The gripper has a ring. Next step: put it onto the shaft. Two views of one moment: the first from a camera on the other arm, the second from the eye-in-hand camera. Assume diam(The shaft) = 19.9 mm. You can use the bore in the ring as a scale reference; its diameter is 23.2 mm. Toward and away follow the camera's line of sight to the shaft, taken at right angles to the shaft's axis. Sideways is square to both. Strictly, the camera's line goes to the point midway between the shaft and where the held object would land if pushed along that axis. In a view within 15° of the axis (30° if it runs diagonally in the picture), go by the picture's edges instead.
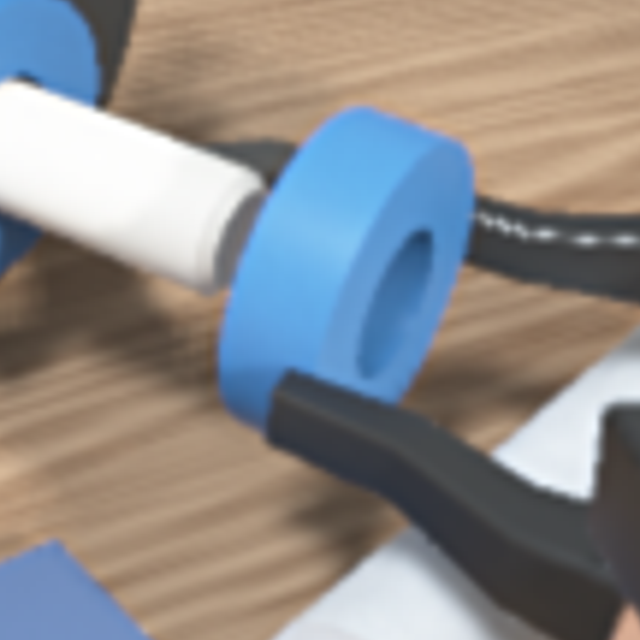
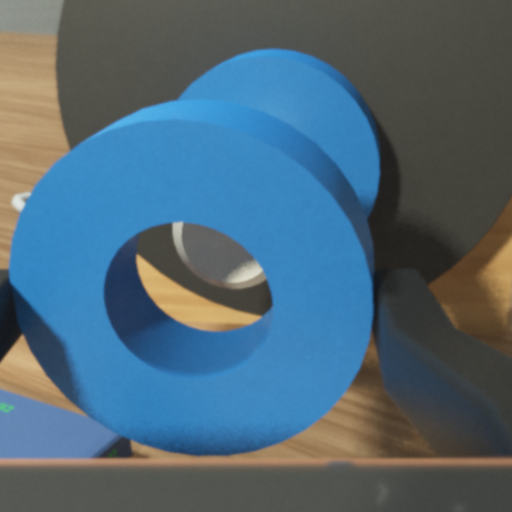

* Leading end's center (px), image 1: (308, 267)
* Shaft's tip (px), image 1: (241, 239)
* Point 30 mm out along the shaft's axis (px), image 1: (421, 314)
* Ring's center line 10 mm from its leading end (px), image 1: (369, 292)
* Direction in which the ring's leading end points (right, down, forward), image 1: [-0.82, -0.39, 0.41]
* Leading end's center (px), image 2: (210, 263)
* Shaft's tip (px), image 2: (227, 239)
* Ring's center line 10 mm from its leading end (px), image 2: (195, 290)
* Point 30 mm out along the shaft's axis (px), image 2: (181, 317)
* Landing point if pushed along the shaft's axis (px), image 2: (226, 237)
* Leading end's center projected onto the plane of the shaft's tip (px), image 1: (241, 239)
